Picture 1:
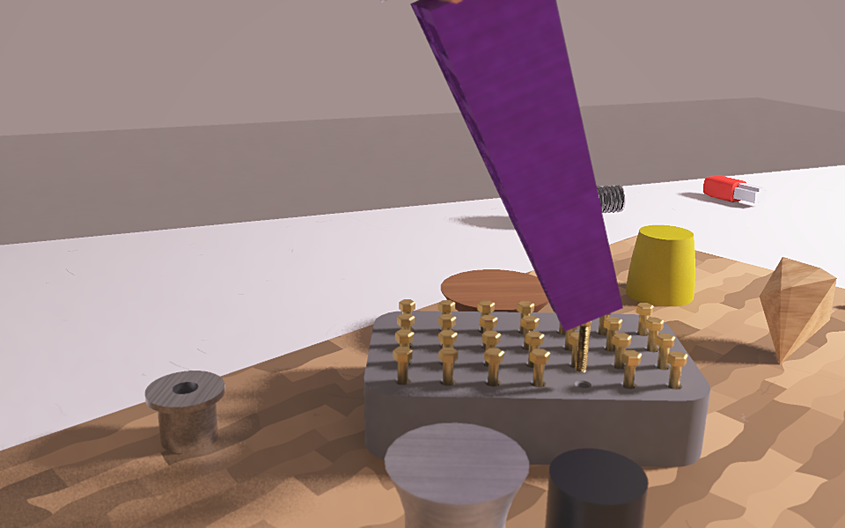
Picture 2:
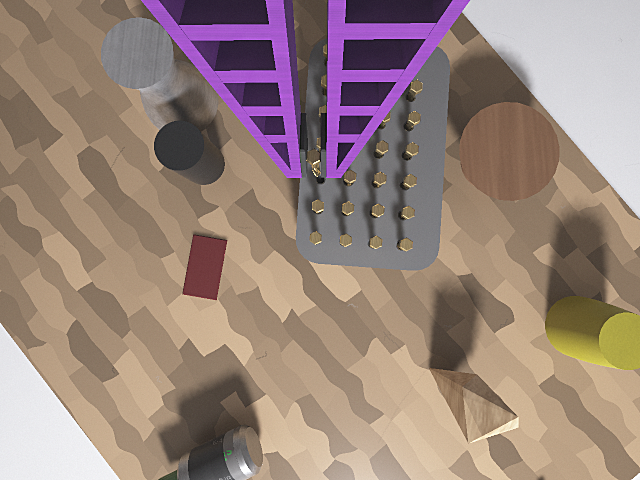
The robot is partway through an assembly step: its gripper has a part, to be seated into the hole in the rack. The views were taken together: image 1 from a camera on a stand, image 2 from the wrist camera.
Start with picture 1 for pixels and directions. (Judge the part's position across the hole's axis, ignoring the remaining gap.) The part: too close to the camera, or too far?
Too close

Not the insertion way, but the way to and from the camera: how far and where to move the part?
1.7 mm farther from the camera

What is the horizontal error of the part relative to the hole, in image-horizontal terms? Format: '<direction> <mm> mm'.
left 1.1 mm
